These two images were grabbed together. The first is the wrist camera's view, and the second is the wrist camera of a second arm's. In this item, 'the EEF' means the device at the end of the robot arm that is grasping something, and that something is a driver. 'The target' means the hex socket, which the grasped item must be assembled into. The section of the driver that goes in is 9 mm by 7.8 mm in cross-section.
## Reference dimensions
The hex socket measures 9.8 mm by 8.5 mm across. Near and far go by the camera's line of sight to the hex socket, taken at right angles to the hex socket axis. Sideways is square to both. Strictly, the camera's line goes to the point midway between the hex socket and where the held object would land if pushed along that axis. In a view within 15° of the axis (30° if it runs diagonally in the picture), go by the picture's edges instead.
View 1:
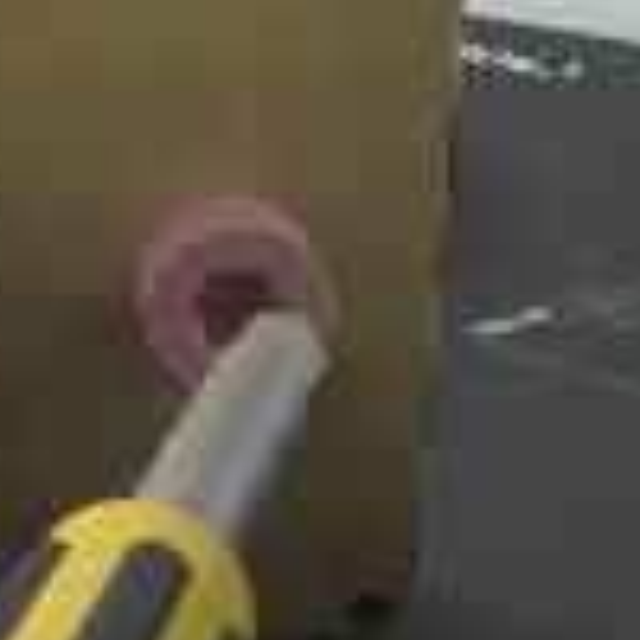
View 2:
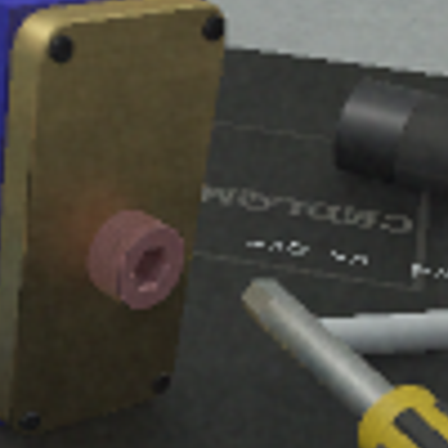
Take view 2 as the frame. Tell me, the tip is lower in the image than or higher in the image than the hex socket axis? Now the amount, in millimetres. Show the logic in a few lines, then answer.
Tip at (258, 295), hex socket at (152, 269)
Gap along the axis ≈ 35.0 mm
Pushed straight in, it lands at (156, 238)
Its miss has a component of 28.8 px up in the image
Scale that way ≈ 4.44 px/mm
Offset = 28.8 / 4.44 = 6.5 mm
Answer: 6.5 mm higher

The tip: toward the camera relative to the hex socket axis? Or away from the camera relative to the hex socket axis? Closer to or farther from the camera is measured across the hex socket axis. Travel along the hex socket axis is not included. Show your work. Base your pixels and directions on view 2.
View 2: tip at (258, 295), hex socket at (152, 269)
View 1: tip at (279, 352), hex socket at (238, 315)
Let g be the gap along the axis, d the offset away from view 2's camera, and s the offset downward in view 2
s ≈ -6.5 mm
In view 2 it looks 22.9 mm out along the axis: 0.73 g + 0.68 d + 0.01 s = 22.9
In view 1 it looks 2.5 mm across the axis (right is positive): 0.63 d - 0.78 s = 2.5
Solving: g = 35.3 mm, d = -4.1 mm
Answer: Toward

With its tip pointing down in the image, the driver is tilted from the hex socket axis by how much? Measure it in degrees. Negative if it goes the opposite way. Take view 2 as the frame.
-8

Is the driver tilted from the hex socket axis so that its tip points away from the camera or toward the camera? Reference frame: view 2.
Away
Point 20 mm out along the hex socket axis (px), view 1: (258, 377)
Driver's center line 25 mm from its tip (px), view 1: (228, 446)
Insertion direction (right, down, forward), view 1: [0.00, -0.42, 0.91]
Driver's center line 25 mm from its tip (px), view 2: (313, 346)
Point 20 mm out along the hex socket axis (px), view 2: (207, 301)
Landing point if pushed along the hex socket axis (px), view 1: (240, 247)

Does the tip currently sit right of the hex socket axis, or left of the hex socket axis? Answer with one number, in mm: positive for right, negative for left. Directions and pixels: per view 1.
2.7
